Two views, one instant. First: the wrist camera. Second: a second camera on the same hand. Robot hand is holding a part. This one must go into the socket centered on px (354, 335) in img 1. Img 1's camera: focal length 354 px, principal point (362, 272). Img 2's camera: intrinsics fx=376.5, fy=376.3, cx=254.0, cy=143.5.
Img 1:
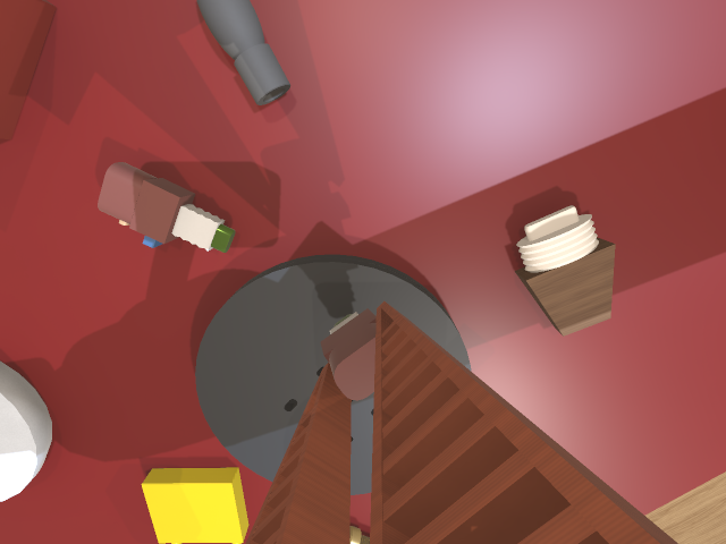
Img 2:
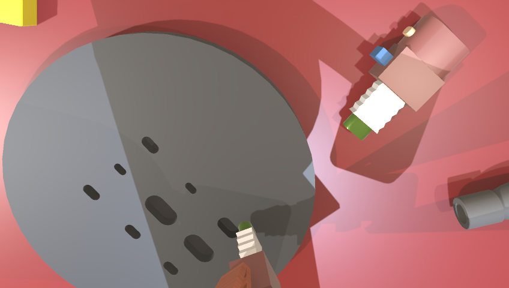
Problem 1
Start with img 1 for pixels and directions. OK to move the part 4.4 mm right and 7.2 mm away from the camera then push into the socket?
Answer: No. Swing the part's tail end 11 deg left and 13 deg away from the camera, pivoting on its tip. Roll it 18 deg counterclockwise, as seen from its tail end. Then make that move, and guide it straight in.
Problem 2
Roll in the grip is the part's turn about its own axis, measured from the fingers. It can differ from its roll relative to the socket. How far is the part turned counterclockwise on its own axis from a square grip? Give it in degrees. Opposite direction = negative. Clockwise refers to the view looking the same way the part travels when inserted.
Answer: -19
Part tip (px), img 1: (345, 323)
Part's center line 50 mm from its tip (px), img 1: (370, 367)
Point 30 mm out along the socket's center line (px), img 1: (351, 375)
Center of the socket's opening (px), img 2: (228, 227)
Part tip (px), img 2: (247, 229)
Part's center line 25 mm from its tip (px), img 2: (256, 279)
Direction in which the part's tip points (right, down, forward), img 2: [-0.16, -0.55, 0.82]
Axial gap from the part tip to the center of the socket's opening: 4.1 mm
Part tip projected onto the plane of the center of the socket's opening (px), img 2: (247, 224)
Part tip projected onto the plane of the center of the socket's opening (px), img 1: (345, 319)
